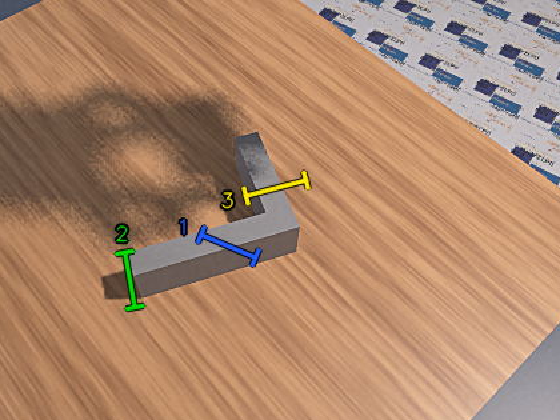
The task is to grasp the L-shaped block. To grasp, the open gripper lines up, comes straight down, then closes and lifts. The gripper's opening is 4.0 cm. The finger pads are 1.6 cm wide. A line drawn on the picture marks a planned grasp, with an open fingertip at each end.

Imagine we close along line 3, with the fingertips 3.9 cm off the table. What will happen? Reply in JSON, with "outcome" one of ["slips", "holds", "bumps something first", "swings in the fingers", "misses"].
{"outcome": "misses"}
